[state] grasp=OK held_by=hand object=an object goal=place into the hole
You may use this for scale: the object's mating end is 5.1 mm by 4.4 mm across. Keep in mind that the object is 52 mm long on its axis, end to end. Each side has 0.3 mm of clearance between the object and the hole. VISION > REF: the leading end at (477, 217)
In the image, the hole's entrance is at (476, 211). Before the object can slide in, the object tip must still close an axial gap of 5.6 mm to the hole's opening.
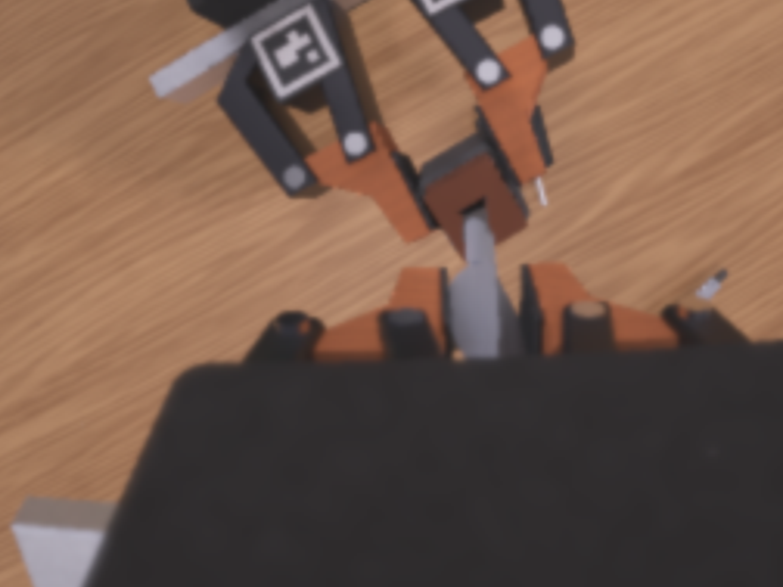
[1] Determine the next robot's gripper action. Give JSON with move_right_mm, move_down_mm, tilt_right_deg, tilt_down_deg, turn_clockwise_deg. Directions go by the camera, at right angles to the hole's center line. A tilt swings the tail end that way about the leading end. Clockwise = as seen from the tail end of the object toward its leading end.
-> {"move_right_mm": 0.1, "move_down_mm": 0.1, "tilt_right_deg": 0, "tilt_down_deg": -13, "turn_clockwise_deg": -6}
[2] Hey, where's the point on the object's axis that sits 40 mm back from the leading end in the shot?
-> (488, 331)
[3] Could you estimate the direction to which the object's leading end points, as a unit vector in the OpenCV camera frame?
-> [0.01, -0.40, 0.92]
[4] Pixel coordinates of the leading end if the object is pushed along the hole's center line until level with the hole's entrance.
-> (476, 211)
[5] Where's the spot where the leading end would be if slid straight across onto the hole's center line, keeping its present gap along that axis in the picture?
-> (477, 218)
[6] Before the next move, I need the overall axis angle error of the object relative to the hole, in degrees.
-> 13°
